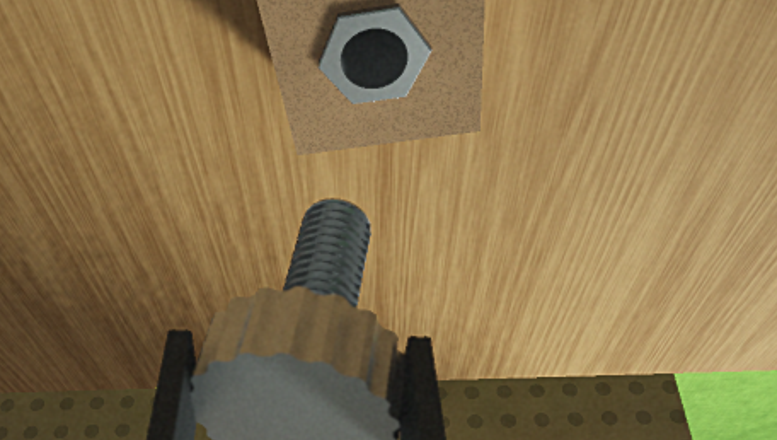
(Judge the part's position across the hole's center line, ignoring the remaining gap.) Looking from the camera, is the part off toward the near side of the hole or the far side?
Far side
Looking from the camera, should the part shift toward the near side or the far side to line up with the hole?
Near side
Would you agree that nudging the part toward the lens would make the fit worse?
No
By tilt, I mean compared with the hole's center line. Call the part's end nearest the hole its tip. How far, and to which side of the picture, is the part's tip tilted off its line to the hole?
9° to the right
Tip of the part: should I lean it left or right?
Left.
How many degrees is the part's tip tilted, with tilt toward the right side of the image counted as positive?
9°
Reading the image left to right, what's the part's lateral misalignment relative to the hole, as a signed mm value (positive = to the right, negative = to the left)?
-12.0 mm
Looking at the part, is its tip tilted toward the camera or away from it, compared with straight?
away
